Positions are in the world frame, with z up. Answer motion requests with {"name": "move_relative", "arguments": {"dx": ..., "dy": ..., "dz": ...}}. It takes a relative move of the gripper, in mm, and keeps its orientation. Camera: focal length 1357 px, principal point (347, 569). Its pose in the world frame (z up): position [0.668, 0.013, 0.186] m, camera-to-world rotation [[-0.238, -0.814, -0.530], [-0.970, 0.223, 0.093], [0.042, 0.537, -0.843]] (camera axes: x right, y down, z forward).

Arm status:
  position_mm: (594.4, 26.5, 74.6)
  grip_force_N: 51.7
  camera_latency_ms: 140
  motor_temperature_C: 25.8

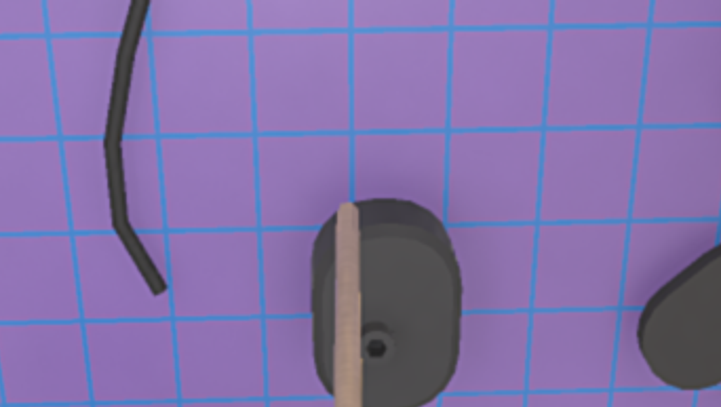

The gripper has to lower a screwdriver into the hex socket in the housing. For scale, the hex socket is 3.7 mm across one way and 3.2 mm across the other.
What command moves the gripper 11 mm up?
{"name": "move_relative", "arguments": {"dx": 0.0, "dy": 0.0, "dz": 11.0}}
